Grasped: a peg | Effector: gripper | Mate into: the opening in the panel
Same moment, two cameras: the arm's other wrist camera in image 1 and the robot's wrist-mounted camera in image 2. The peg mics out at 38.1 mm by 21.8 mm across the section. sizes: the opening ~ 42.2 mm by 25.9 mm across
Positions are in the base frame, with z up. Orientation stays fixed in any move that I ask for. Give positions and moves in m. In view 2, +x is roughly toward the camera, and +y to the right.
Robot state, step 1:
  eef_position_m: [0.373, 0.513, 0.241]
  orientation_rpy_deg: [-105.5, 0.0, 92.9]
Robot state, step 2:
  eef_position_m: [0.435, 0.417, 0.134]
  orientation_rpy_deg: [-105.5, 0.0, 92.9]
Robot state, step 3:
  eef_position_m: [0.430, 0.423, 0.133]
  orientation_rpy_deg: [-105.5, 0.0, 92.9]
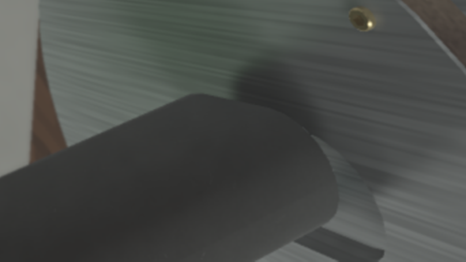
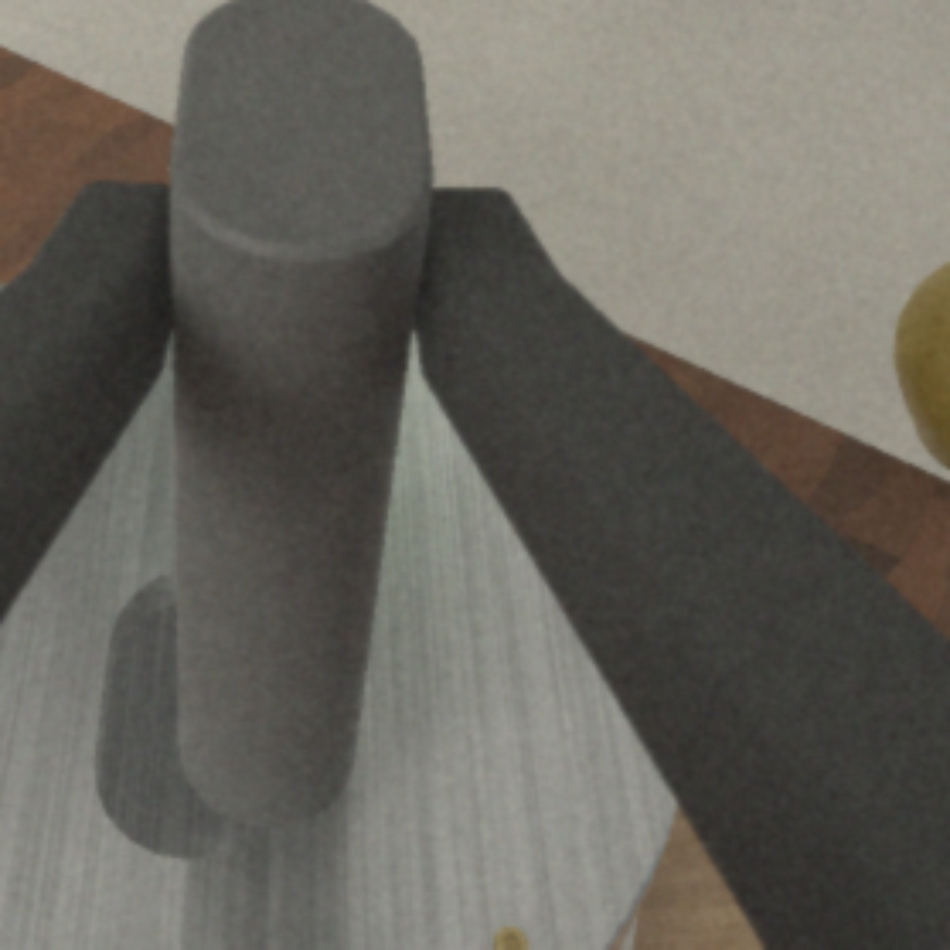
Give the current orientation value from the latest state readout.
[-105.5, 0.0, 92.9]
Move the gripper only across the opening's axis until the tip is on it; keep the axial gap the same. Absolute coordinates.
[0.429, 0.414, 0.133]
